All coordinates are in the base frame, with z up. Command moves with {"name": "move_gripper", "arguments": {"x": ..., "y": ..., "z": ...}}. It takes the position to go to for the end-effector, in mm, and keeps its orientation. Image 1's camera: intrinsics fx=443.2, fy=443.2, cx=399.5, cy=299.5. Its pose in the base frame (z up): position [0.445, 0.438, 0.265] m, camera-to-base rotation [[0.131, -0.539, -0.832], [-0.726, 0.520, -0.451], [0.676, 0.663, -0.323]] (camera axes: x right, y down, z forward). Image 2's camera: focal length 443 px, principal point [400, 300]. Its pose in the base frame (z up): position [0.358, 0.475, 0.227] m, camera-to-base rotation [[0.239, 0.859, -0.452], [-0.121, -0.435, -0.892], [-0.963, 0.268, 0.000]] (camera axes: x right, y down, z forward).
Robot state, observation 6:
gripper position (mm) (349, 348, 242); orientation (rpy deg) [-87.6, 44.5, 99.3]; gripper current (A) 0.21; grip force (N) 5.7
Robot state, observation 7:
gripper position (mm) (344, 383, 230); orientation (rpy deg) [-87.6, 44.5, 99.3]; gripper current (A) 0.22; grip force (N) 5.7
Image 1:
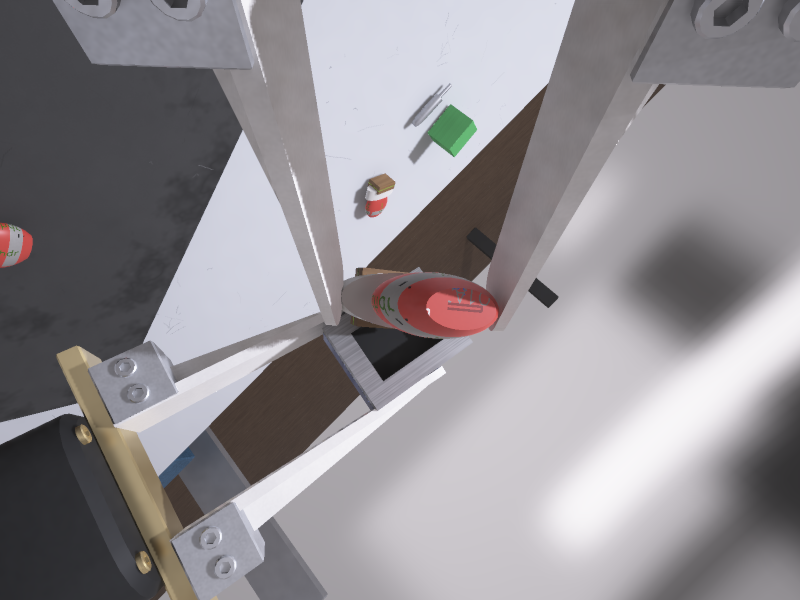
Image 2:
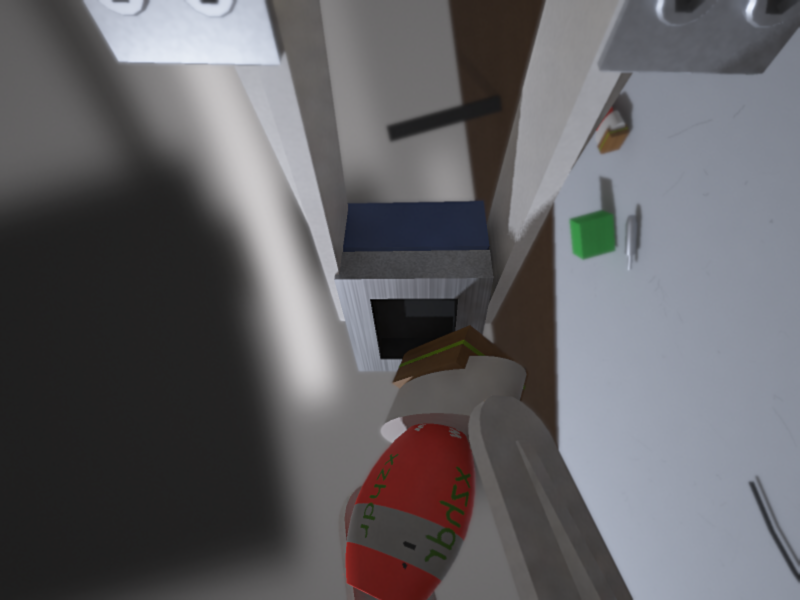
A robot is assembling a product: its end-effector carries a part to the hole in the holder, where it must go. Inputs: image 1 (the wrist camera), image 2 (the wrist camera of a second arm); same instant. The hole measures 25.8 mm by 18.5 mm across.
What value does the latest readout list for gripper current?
0.22 A
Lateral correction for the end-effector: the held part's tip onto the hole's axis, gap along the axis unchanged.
{"name": "move_gripper", "arguments": {"x": 341, "y": 386, "z": 240}}
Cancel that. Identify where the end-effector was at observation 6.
(349, 348, 242)
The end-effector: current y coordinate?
383
